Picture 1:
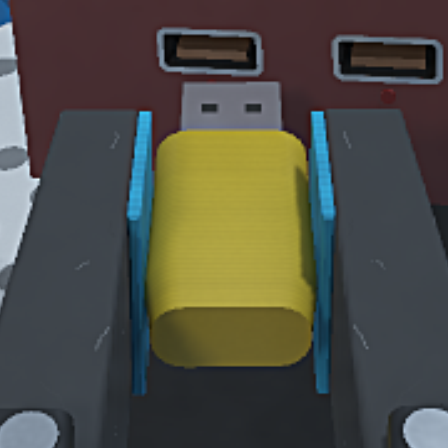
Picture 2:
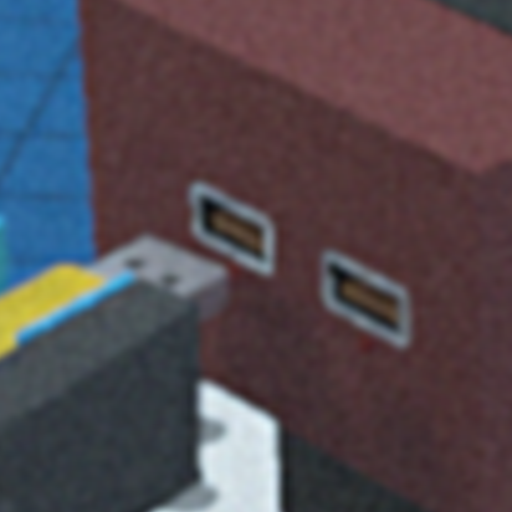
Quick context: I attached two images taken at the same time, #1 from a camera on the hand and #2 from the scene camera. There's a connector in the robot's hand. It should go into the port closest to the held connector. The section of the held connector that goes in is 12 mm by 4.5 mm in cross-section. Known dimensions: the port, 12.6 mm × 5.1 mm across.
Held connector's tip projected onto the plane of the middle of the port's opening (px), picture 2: (258, 244)
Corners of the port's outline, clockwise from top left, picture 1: (162, 33), (255, 37), (257, 70), (165, 66)
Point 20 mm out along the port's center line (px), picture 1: (174, 141)
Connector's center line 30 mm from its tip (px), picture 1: (231, 267)

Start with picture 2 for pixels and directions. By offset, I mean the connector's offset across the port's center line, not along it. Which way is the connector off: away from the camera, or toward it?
toward

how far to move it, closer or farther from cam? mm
farther, 3.9 mm
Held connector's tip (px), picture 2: (188, 270)

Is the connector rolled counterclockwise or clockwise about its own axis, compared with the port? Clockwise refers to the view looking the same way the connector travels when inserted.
Clockwise
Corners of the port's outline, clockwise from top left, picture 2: (196, 189), (266, 225), (268, 267), (199, 230)
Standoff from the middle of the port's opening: 9.6 mm

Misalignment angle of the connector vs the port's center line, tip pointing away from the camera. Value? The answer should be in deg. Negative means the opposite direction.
+9

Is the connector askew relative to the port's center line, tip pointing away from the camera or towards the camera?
Away

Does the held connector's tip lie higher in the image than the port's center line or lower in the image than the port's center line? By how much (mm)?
Lower, 2.7 mm

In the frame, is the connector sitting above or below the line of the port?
Below
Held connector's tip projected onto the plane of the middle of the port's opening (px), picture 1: (245, 55)
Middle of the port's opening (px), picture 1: (209, 51)
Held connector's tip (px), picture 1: (231, 96)
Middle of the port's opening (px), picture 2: (232, 228)
